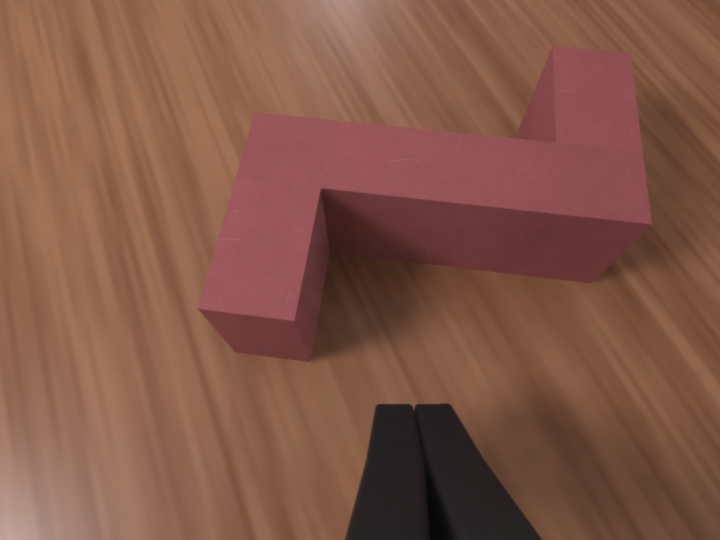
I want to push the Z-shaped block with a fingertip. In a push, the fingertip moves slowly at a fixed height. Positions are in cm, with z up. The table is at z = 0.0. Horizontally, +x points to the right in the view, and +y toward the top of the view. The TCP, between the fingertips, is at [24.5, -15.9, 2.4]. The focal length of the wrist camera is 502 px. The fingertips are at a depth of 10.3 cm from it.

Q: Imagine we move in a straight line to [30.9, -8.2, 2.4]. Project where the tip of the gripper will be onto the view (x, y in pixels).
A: [638, 150]

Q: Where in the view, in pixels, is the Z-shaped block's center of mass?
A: [432, 202]

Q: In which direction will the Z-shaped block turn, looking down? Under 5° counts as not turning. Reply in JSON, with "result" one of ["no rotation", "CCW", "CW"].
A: {"result": "CCW"}

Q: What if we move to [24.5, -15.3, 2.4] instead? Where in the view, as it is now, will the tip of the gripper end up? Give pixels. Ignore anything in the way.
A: [411, 427]
